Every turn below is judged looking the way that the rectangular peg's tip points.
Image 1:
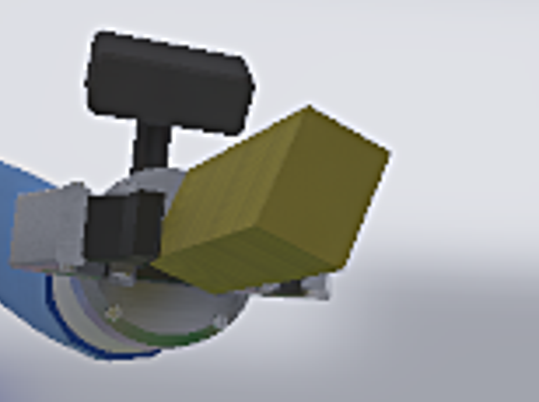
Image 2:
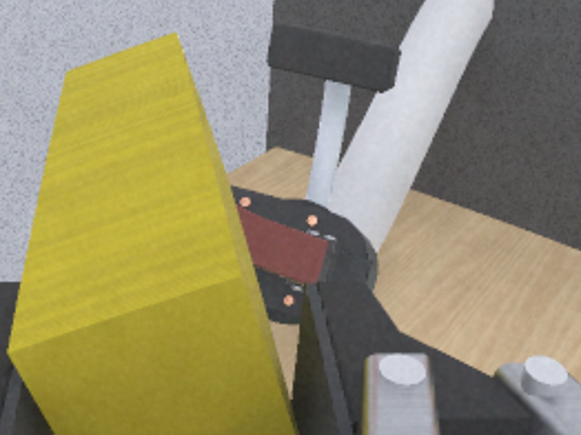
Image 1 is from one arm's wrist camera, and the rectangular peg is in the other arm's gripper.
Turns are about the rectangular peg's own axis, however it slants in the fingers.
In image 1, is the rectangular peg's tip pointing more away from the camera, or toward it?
Toward
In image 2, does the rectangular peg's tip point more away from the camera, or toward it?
Away
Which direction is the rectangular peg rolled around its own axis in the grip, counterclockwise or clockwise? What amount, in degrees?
19.1° counterclockwise
